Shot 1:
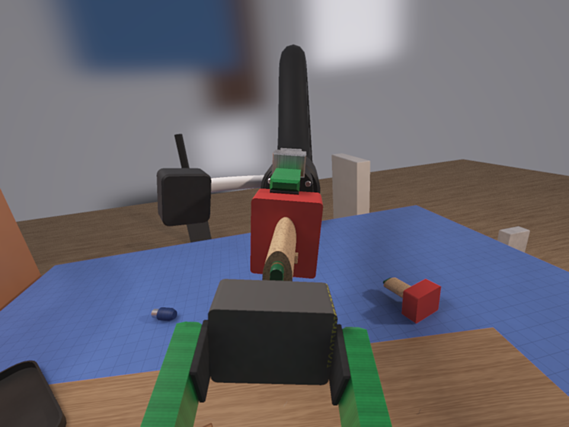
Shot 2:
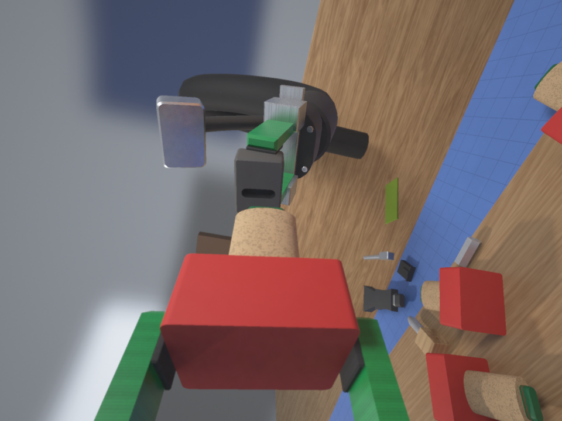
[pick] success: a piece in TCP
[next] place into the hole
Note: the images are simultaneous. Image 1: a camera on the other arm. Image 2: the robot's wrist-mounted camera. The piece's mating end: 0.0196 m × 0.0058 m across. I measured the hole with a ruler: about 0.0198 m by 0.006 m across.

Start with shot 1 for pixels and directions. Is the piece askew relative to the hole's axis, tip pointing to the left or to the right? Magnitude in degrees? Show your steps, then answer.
Tip at (275, 288)
50 mm back along its center line: (284, 240)
If it were straight, that would be at (276, 239)
The difference has a component of 7.9 px to the right
At about 1.64 px/mm, that's 7.9 / 1.64 = 4.8 mm
Its back end leans asin(4.8 / 50) = 6° that way, so its tip points to the left
So: left, 6°
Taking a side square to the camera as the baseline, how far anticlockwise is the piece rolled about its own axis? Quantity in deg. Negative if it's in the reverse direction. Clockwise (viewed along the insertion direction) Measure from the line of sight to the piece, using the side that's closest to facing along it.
-7
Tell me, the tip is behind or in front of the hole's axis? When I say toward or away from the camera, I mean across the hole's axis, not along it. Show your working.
Shot 1: tip at (275, 288), hole at (281, 313)
Shot 2: tip at (266, 211), hole at (258, 193)
Let g be the gap along the axis, d the offset away from shot 1's camera, and s the offset to the right in shot 1
s ≈ -2.2 mm
In shot 1 it looks 10.1 mm out along the axis: 0.64 g - 0.77 d - 0.01 s = 10.1
In shot 2 it looks 4.9 mm across the axis (right is positive): 1.0 d + 0.02 s = 4.9
Solving: g = 21.7 mm, d = 4.9 mm
So: behind
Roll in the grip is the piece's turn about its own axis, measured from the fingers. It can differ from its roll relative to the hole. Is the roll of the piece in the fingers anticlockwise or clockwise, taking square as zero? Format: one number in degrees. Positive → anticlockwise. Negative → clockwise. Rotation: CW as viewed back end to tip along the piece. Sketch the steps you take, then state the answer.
Across its tip, its midline runs from (269, 287) to (281, 288)
Square in the fingers, that would run from (269, 287) to (281, 288)
So it's rolled about 0°
So: 0
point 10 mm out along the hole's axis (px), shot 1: (281, 295)
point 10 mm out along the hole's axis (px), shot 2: (257, 202)
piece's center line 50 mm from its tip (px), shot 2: (262, 296)
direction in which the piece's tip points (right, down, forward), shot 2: [-0.02, -0.62, 0.79]
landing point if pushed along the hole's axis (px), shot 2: (267, 191)
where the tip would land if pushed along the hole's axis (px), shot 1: (274, 324)
